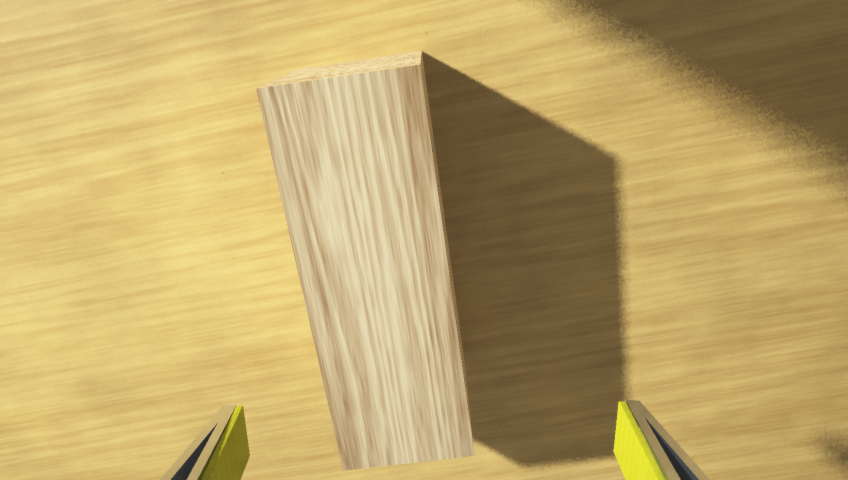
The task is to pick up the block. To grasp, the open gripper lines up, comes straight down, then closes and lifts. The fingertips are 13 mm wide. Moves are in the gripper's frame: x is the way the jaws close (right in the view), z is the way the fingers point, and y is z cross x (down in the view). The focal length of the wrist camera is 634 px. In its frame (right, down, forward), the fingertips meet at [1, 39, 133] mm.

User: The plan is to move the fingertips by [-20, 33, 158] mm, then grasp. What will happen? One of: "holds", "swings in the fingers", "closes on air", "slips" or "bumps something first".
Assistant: holds

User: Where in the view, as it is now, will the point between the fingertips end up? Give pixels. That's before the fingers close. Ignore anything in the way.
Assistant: [386, 276]

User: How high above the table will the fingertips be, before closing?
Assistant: 44 mm
